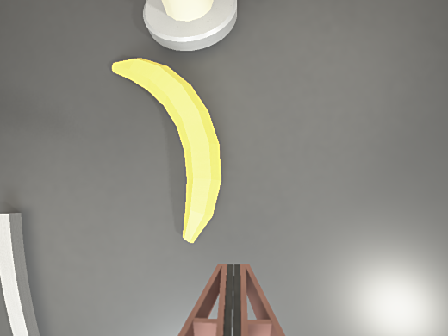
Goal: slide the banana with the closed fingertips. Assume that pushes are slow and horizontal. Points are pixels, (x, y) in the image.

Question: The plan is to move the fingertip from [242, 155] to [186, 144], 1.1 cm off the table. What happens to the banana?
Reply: It slides, and turns clockwise by about 15° (seen from above).
